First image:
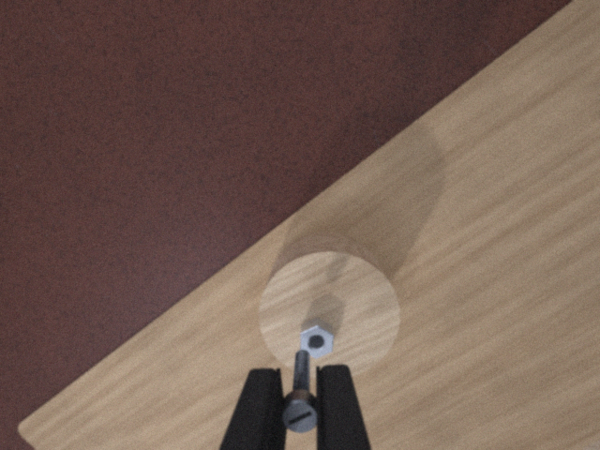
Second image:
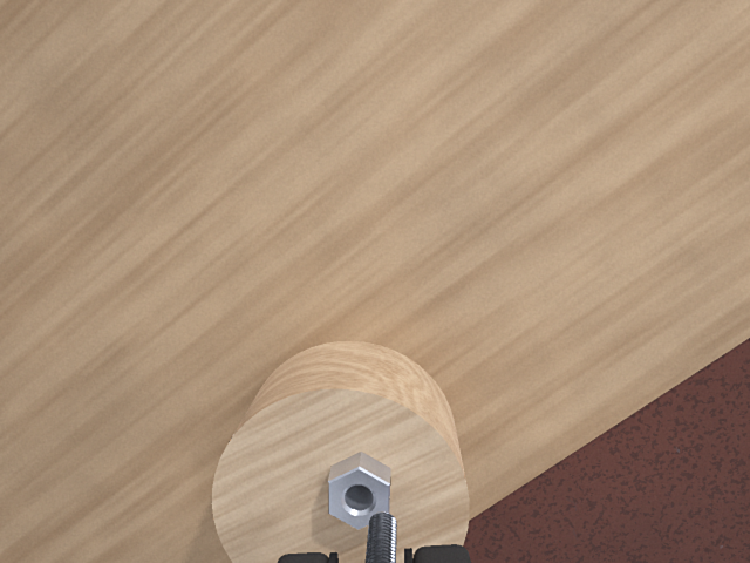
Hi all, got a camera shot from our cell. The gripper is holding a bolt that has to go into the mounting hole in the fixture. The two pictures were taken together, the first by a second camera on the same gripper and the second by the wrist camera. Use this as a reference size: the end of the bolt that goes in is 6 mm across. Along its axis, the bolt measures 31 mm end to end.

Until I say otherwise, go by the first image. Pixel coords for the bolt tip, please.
(302, 355)

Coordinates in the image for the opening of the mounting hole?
(316, 342)

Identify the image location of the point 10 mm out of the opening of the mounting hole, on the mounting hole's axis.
(317, 358)

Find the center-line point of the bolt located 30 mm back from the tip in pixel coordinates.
(299, 416)

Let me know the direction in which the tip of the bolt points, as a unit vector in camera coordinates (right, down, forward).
[0.04, -0.18, 0.98]

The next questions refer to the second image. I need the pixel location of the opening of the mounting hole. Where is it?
(358, 499)

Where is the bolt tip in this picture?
(382, 522)

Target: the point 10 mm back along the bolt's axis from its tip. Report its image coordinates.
(380, 557)

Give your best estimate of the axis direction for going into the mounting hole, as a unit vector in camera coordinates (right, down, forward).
[0.04, -0.22, 0.97]

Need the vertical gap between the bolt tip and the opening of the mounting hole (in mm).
8.3 mm

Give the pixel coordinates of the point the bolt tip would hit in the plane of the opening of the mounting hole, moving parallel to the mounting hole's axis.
(384, 499)

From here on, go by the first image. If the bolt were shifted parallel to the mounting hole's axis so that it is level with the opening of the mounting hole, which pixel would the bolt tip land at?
(303, 343)

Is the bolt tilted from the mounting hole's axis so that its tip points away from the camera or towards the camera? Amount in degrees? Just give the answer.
away, 3 degrees

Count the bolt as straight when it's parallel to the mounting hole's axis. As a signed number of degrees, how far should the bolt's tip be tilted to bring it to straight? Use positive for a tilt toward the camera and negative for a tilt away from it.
+3°

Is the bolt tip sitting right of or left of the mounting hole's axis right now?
left

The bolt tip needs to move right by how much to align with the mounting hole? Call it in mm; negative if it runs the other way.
+5.7

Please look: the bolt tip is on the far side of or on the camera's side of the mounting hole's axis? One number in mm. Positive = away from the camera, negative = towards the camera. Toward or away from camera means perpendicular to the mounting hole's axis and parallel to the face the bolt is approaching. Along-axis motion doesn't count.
+0.3

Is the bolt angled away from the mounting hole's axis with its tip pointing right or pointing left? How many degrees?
0 degrees

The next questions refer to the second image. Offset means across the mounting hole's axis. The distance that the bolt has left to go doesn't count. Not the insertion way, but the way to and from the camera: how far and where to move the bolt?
0.7 mm farther from the camera

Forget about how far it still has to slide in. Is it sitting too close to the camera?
Yes
